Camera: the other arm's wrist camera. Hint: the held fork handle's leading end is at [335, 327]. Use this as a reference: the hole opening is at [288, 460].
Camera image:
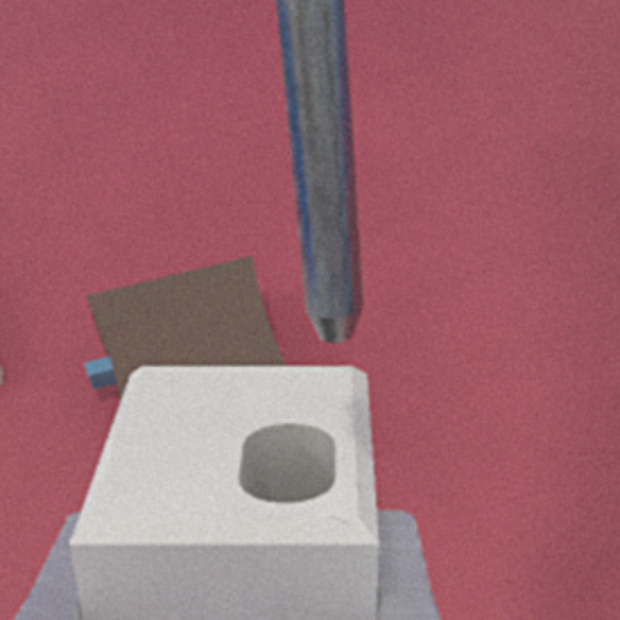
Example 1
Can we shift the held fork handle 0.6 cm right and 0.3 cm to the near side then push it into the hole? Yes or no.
No. That move goes the wrong way. Tilt the held fork handle's back end 5° right, pivoting on its leading end. Turn it 2° clockwise, as seen from its back end. Shift the held fork handle 0.6 cm left and 0.3 cm to the near side. Then guide it straight in.
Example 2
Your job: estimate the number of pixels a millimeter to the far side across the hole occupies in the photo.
4.3
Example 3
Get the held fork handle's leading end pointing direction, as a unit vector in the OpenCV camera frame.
[0.08, 0.82, 0.57]
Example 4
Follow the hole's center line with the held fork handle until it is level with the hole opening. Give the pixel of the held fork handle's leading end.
[335, 446]
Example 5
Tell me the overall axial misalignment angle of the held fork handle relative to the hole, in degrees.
5
